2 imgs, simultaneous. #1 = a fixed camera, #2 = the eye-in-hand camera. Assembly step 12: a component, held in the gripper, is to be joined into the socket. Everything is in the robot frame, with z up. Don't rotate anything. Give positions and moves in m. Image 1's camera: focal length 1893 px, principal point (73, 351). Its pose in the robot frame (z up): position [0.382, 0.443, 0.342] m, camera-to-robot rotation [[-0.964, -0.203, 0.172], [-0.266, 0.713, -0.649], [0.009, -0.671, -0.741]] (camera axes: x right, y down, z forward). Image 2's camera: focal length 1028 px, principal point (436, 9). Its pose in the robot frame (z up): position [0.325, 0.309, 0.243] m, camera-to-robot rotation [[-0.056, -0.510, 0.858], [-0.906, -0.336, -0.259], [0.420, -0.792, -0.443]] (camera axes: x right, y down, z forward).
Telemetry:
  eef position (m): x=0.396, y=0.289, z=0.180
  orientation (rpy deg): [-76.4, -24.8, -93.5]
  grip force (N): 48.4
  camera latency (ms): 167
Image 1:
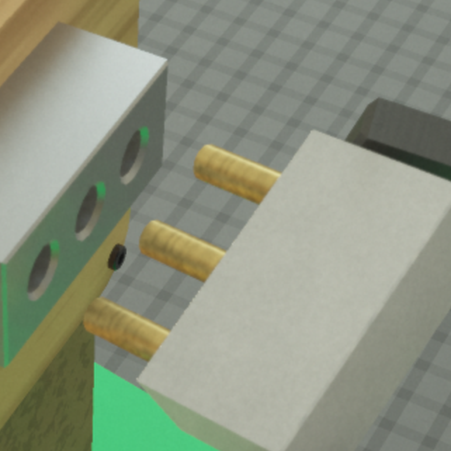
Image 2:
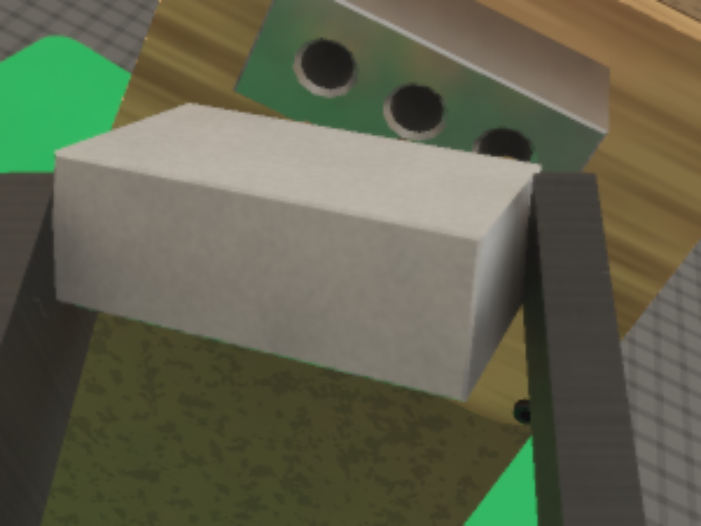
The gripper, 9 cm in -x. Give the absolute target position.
x=0.306, y=0.289, z=0.180

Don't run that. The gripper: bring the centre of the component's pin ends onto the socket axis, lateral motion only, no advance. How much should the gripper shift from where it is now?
x=0.000, y=0.000, z=0.001
